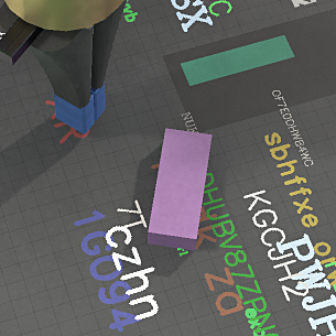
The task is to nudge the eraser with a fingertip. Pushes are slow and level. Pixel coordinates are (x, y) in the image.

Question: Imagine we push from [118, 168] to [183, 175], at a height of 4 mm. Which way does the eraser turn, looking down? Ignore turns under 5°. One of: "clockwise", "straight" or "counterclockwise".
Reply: clockwise

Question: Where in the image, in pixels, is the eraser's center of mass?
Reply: [180, 188]

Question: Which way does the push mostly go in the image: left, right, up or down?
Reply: right
